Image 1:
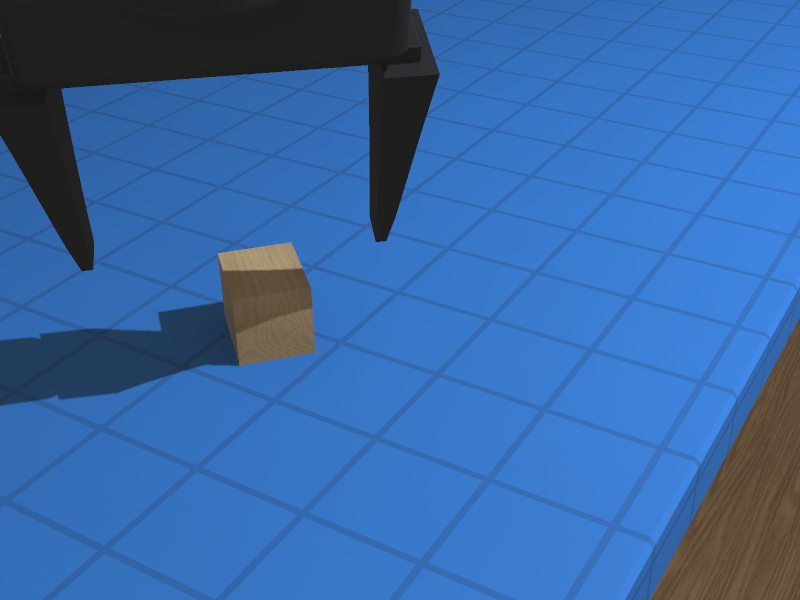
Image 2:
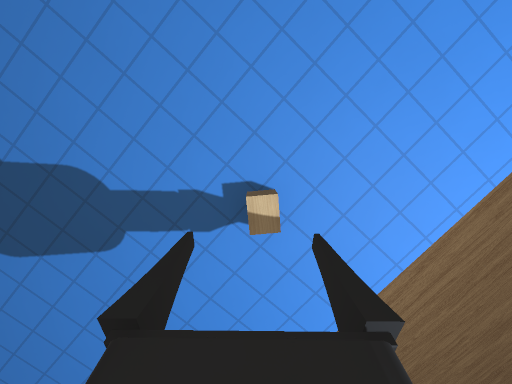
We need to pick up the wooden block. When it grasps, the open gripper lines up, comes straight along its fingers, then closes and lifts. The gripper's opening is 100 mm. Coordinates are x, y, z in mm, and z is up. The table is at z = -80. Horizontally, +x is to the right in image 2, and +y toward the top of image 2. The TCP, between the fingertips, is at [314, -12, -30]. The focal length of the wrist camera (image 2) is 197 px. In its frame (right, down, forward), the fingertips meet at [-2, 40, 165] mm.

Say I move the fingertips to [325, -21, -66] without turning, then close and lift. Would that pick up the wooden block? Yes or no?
No

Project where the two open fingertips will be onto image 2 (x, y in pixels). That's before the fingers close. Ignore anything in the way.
[215, 233] and [312, 235]

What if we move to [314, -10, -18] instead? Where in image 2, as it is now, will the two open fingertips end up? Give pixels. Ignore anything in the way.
[188, 242] and [317, 244]
